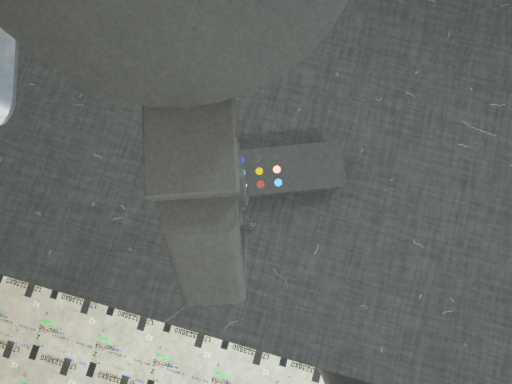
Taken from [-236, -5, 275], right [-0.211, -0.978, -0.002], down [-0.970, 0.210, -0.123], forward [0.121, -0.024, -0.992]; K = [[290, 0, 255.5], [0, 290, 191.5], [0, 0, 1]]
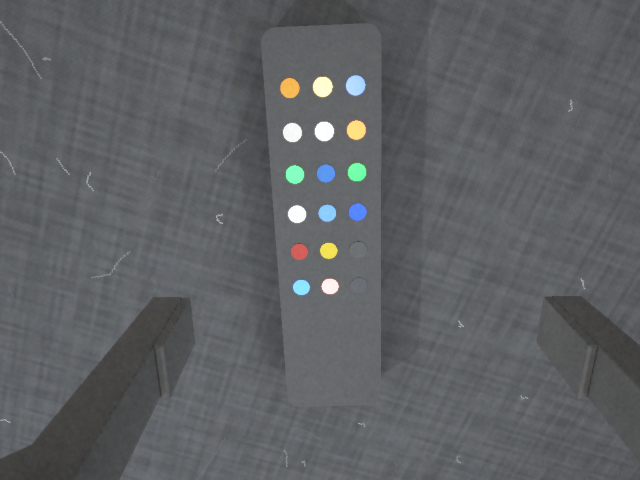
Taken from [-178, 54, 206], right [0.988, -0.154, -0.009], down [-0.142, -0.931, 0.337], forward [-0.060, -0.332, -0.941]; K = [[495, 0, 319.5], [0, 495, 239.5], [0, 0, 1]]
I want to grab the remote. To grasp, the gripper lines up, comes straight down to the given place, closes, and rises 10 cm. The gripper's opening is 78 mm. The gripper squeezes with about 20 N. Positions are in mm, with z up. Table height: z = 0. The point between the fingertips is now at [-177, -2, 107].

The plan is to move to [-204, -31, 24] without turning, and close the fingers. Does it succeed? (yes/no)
no

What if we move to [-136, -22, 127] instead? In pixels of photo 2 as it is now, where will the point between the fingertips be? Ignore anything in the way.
[591, 435]

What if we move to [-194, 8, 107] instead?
[283, 291]

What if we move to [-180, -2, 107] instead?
[353, 321]

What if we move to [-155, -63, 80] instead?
[450, 440]

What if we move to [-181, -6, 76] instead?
[343, 283]
